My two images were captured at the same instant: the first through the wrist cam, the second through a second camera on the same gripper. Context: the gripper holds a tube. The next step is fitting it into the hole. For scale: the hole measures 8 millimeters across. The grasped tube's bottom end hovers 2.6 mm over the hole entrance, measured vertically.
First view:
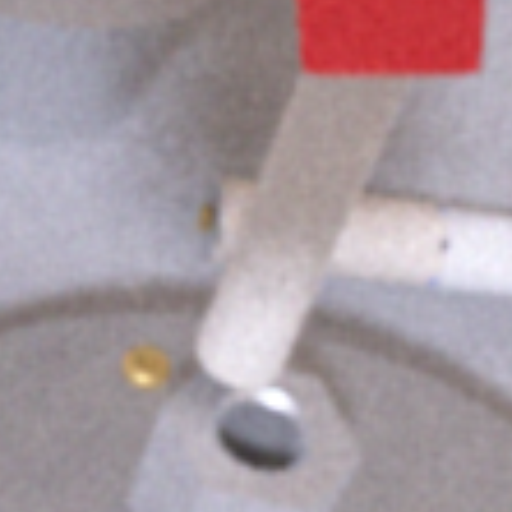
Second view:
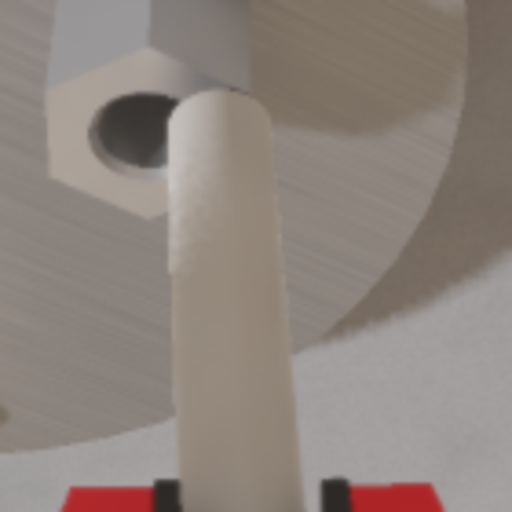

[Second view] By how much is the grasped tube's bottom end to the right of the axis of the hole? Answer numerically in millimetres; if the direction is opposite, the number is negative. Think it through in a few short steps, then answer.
Tip at x=219, y=128, hole at x=148, y=137
Gap along the axis ≈ 2.6 mm
Pushed straight in, it lands at x=219, y=105
Its miss has a component of 70.6 px to the right
Scale that way ≈ 13.0 px/mm
Offset = 70.6 / 13.0 = 5.4 mm
Answer: 5.4

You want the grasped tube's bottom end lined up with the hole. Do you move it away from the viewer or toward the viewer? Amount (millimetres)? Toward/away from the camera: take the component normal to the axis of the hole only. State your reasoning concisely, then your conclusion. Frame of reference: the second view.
The second view: tip at x=219, y=128, hole at x=148, y=137
The first view: tip at x=239, y=355, hole at x=263, y=430
Let g be the gap along the axis, d the offset away from the second view's camera, and s the offset to the right in the second view
s ≈ 5.4 mm
In the second view it looks -0.9 mm out along the axis: 0.68 g + 0.74 d - 0.02 s = -0.9
In the first view it looks -4.6 mm across the axis (right is positive): 0.97 d - 0.23 s = -4.6
Solving: g = 2.6 mm, d = -3.5 mm
Answer: away, 3.5 mm

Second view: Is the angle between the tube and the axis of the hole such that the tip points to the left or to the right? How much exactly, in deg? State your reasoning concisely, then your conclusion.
Tip at x=219, y=128
30 mm back along its center line: x=238, y=450
If it were straight, that would be at x=219, y=452
The difference has a component of 18.5 px to the right
At about 16.06 px/mm, that's 18.5 / 16.06 = 1.2 mm
Its back end leans asin(1.2 / 30) = 2° that way, so its tip points to the left
Answer: left, 2°
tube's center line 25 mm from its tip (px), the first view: x=330, y=135
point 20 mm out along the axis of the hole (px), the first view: x=337, y=271
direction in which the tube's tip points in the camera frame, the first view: [-0.34, 0.56, 0.75]
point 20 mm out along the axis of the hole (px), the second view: x=138, y=333
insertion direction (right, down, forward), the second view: [-0.06, -0.65, 0.76]
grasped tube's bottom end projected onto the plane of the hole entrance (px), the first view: x=231, y=374

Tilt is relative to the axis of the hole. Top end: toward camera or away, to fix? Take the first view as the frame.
toward

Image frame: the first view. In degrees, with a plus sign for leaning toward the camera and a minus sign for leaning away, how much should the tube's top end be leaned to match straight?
+2°
